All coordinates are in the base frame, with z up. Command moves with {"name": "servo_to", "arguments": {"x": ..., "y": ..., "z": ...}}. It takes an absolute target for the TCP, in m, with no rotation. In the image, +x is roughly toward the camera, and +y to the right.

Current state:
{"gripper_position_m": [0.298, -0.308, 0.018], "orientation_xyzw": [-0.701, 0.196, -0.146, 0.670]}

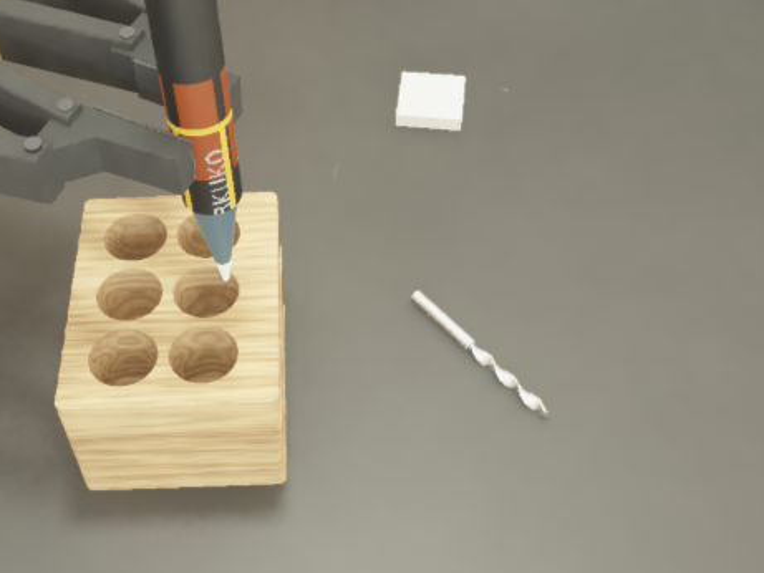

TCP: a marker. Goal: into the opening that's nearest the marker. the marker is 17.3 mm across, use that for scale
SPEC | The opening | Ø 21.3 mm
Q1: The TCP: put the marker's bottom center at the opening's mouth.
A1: {"name": "servo_to", "arguments": {"x": 0.294, "y": -0.315, "z": 0.007}}
